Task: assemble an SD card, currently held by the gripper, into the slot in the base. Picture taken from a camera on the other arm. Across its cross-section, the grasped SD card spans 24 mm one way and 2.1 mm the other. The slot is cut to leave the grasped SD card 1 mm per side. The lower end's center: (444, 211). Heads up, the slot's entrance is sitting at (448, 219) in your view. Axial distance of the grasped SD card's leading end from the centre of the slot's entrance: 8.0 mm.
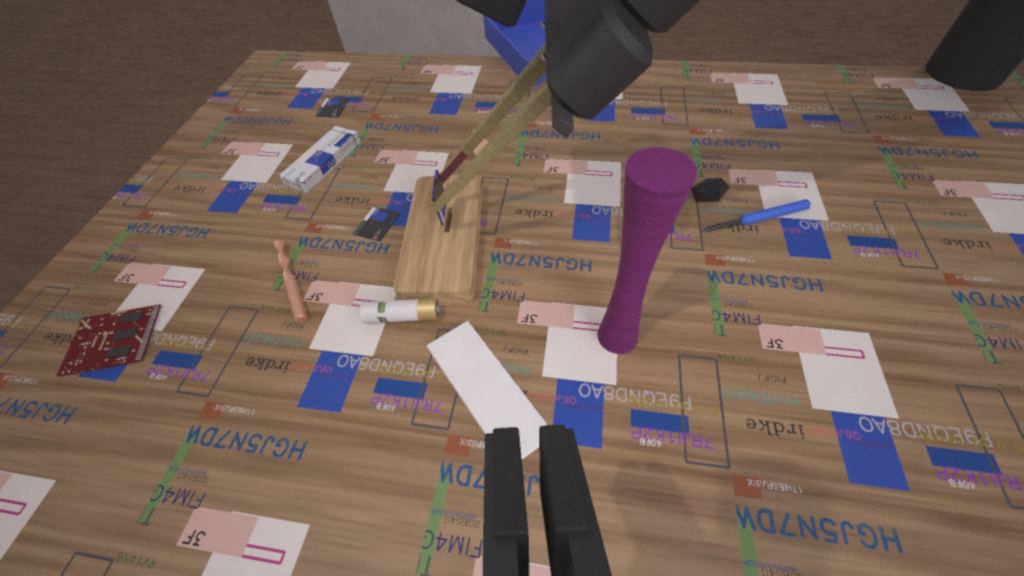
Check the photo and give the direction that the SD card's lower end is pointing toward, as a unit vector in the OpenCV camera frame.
[0.06, 0.45, 0.89]

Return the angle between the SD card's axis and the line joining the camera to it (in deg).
38.4

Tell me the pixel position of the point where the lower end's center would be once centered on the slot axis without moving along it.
(446, 211)

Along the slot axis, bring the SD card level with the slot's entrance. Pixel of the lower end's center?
(446, 219)

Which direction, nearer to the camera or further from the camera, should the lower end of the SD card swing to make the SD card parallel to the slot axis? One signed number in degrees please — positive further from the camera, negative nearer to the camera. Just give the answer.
-9.1

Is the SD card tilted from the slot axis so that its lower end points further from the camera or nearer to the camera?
Further

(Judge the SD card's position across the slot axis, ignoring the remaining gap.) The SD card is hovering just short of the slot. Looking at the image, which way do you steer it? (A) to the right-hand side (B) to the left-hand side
A

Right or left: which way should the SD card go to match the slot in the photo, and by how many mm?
Right, 1.8 mm

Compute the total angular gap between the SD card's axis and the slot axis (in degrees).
9.6
